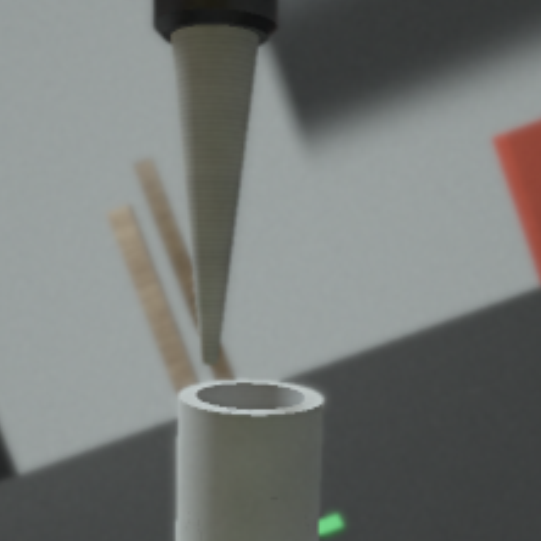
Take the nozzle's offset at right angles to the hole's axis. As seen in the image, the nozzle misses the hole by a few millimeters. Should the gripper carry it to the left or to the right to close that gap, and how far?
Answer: To the right, 5 mm
